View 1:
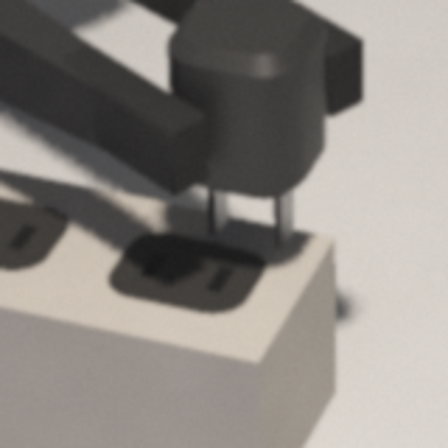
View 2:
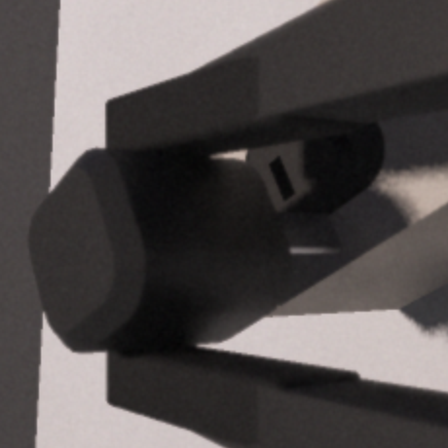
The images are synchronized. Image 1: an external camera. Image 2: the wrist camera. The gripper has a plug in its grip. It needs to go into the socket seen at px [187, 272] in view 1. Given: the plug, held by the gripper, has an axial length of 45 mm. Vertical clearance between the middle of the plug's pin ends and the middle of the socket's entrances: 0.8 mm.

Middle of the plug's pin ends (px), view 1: (251, 234)
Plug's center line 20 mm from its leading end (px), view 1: (249, 141)
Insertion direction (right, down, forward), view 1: [0.00, 0.77, 0.64]
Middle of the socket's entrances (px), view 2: (307, 157)
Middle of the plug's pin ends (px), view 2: (305, 252)
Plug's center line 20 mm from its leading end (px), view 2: (209, 252)
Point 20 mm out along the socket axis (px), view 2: (212, 149)
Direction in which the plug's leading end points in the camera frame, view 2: [0.88, -0.01, 0.47]
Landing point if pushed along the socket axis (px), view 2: (308, 252)
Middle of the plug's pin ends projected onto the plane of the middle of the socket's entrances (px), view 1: (251, 237)
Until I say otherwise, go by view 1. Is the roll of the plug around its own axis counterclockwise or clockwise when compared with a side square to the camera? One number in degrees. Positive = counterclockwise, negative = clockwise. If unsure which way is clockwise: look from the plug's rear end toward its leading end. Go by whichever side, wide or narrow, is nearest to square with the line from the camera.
-22
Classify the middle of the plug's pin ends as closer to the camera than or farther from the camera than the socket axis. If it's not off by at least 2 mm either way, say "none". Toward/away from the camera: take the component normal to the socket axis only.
Farther
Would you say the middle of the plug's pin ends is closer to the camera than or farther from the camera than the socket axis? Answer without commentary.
Farther
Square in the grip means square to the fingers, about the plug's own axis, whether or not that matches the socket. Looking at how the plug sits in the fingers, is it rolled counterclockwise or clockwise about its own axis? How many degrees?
28 deg counterclockwise
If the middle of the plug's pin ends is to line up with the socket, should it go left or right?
Left
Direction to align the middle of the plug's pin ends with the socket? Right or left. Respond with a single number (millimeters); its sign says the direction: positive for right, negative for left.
-11.8
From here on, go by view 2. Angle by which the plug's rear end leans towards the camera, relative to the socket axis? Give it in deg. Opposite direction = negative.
0
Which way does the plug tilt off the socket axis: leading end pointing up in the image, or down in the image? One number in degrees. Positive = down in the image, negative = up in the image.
0
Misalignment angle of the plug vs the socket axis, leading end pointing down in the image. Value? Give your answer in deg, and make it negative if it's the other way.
0
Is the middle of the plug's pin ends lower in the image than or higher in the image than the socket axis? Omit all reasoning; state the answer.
Lower
